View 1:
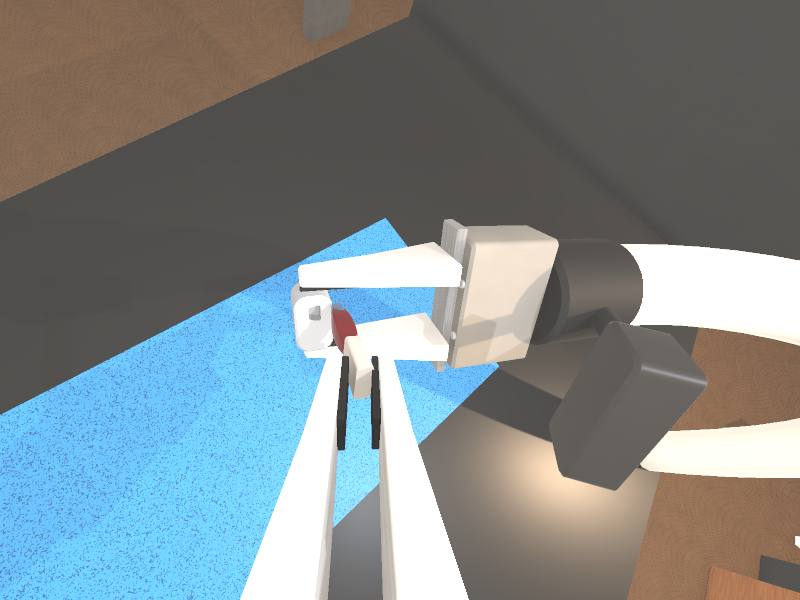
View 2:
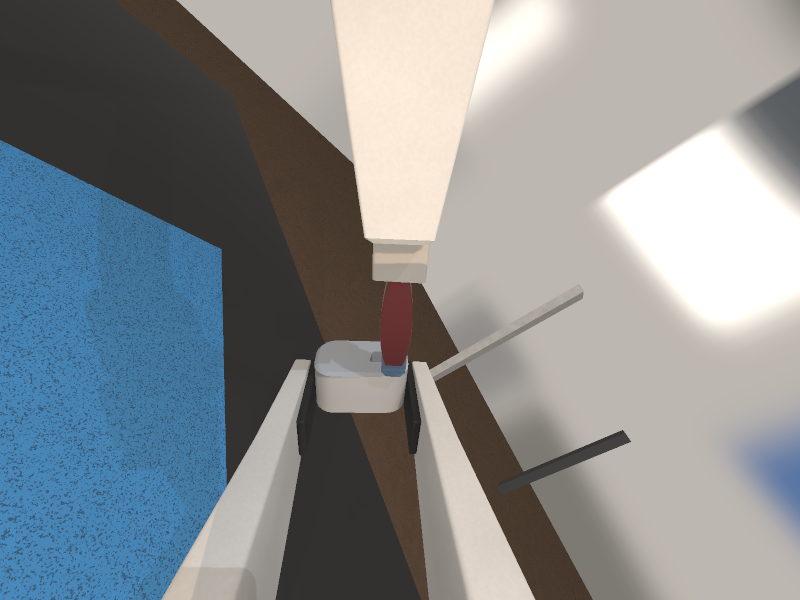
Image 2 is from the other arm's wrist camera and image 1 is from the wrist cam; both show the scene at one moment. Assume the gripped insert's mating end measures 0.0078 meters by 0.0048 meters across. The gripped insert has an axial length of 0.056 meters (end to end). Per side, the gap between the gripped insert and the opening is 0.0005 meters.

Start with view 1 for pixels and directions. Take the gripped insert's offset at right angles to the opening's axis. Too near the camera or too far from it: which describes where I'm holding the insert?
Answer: Too near the camera.
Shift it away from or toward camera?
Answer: Away
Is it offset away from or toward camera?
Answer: Toward
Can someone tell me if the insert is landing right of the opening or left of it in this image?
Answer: It's landing right of it.
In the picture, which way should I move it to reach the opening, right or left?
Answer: left
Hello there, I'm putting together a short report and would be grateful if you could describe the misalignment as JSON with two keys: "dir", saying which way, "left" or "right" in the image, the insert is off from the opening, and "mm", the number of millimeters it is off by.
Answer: {"dir": "right", "mm": 10}
